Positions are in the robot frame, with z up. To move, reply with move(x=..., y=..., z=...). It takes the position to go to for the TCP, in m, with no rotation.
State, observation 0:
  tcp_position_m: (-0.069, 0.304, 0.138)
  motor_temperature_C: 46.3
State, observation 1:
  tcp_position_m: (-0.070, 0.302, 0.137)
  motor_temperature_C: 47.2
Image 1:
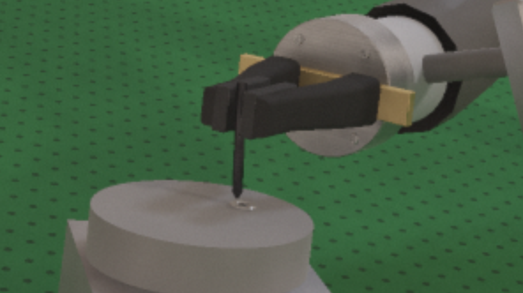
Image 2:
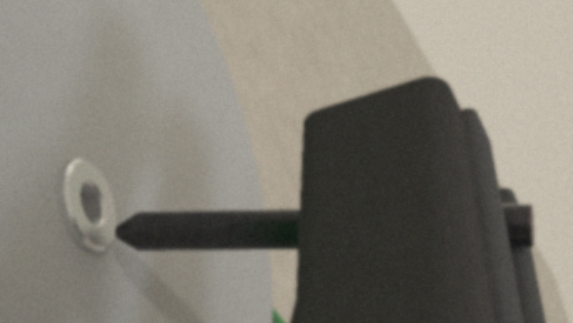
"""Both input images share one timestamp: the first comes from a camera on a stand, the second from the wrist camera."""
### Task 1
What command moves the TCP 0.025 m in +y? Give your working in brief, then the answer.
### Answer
Now at (-0.070, 0.302, 0.137)
Move by (0.000, 0.025, 0.000)
x: -0.070 + 0.000 = -0.070
y: 0.302 + 0.025 = 0.327
z: 0.137 + 0.000 = 0.137
Answer: move(x=-0.070, y=0.327, z=0.137)
